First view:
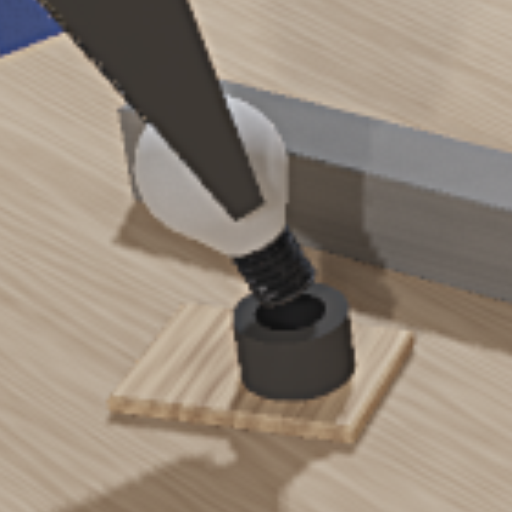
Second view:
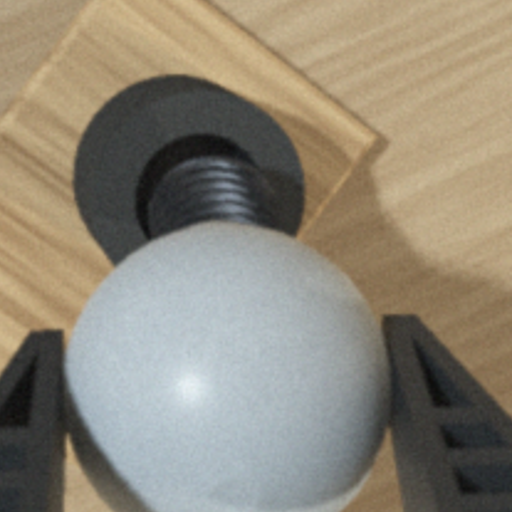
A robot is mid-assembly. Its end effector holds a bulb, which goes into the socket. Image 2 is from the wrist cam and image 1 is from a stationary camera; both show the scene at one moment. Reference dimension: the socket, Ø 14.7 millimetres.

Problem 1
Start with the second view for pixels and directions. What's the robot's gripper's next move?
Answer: Tilt the bulb's rear end 9.7 degrees right and 19.6 degrees toward the top of the picture, pivoting on its leading end. Then push it straight in.
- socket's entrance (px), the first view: (290, 311)
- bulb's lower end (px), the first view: (287, 287)
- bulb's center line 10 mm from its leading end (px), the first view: (264, 250)
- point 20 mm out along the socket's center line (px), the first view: (279, 231)
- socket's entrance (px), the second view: (200, 199)
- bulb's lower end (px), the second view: (212, 208)
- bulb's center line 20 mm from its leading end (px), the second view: (221, 315)
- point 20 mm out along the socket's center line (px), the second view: (243, 237)
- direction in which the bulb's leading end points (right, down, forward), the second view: [-0.06, -0.47, 0.88]
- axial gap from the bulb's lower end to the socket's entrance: 6.1 mm
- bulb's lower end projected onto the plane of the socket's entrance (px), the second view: (200, 197)
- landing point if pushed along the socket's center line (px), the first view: (291, 311)
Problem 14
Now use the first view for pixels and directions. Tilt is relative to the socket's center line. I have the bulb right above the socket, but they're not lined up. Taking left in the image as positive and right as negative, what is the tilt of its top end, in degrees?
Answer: 21.4°
